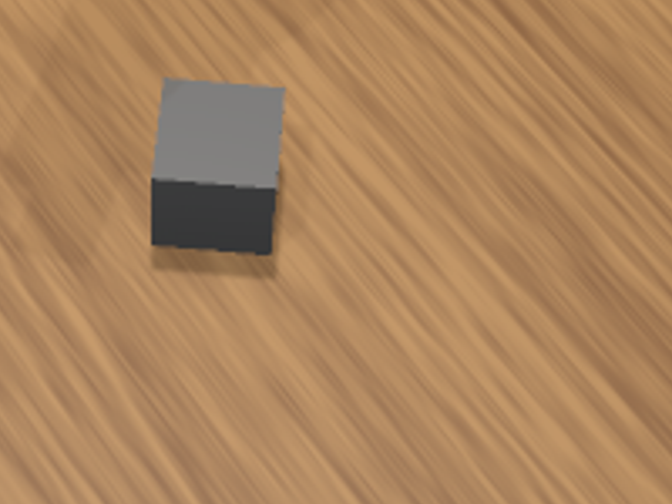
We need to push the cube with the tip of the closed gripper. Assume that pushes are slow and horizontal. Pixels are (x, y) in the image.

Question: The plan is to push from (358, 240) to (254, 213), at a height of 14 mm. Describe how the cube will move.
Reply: It slides, and turns clockwise by about 15° (seen from above).
